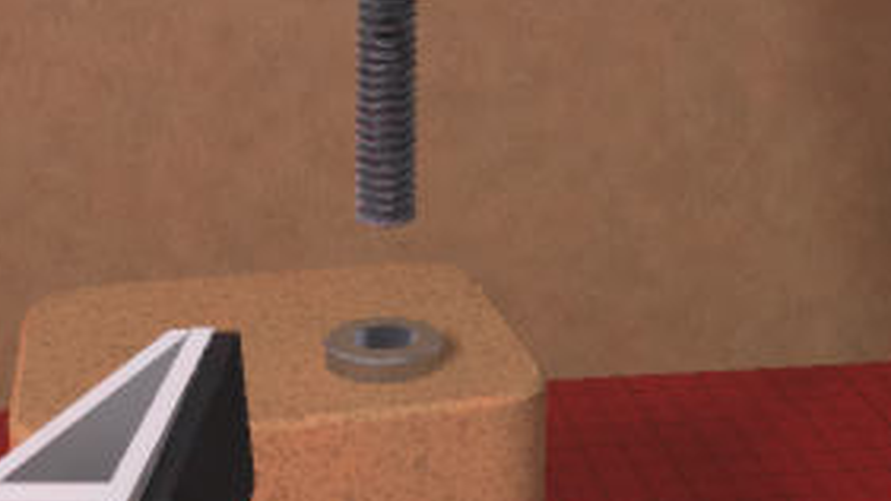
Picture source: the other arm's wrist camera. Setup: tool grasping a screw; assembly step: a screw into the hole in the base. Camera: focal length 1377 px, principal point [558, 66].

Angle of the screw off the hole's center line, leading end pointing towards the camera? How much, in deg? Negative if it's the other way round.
0.0
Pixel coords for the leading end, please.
[385, 219]
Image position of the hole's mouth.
[384, 337]
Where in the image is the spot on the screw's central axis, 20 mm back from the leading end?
[386, 95]
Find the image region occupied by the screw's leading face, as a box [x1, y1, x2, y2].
[354, 210, 415, 228]
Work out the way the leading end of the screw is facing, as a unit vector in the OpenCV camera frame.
[-0.03, 0.98, 0.18]
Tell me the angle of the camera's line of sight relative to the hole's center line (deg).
68.2
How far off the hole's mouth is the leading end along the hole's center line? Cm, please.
1.97 cm
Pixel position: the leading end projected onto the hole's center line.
[385, 219]
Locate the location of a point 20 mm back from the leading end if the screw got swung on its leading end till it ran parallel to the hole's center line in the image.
[386, 95]
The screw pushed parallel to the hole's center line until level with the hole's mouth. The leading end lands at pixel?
[384, 337]
